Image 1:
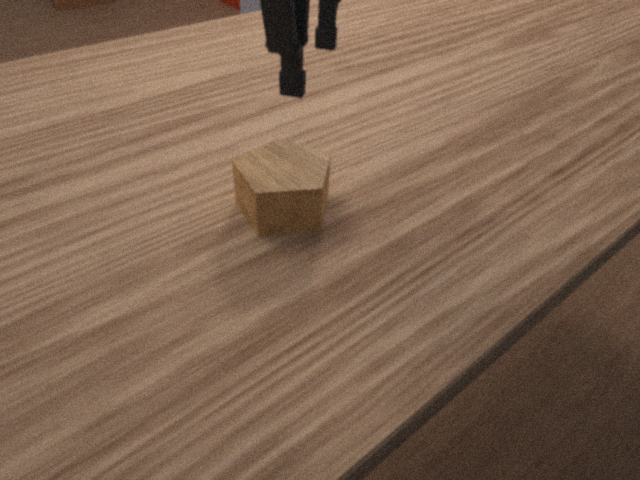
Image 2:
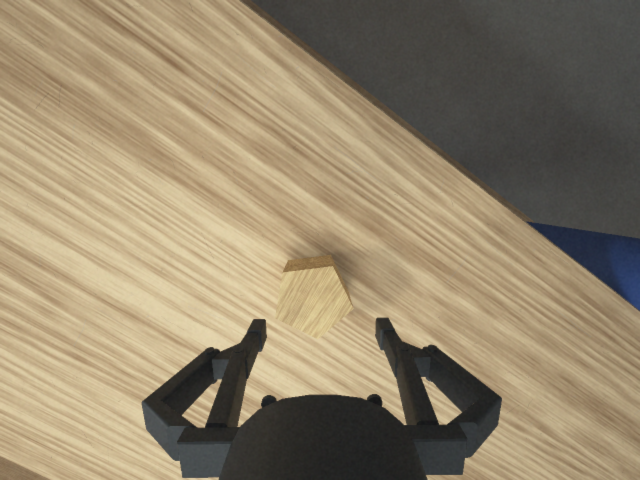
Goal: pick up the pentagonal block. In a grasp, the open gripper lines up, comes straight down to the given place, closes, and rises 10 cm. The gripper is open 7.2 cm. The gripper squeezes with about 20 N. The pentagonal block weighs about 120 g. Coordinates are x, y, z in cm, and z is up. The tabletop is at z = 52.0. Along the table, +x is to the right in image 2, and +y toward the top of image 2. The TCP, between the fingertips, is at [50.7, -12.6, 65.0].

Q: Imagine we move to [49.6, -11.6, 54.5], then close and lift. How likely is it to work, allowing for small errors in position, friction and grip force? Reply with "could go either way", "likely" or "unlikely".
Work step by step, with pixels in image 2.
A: Open fingertips: [275, 266] and [342, 265]
Their height above the table: 2.5 cm
Way in: clear.
The fingers overlap it by 1.9 cm from their tips.
Width at the pads: 5.6 cm
Once gripped, the pads press on it about 20° from head-on.
Weight: about 120 g
Center of mass: [312, 292], 3.2 cm horizontally from the middle of where it's gripped
The pads can hold that.
Answer: likely
